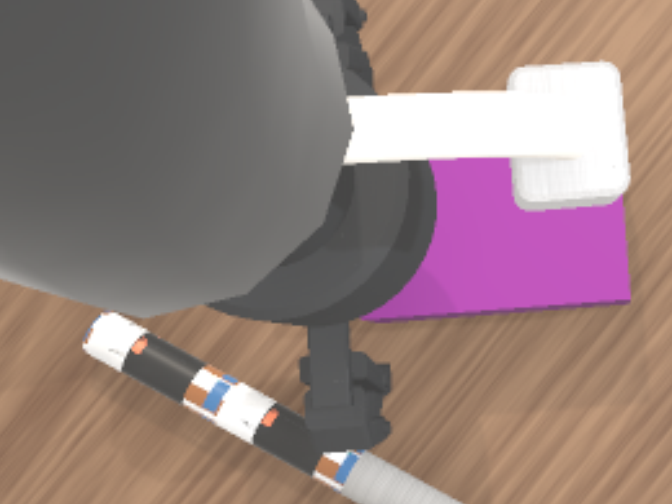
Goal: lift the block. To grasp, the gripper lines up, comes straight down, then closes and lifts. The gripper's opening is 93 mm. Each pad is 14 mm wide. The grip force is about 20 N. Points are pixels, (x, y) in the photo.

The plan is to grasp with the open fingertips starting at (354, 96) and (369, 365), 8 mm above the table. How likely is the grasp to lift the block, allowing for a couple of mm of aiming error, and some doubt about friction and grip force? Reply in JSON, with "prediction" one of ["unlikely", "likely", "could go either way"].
{"prediction": "could go either way"}
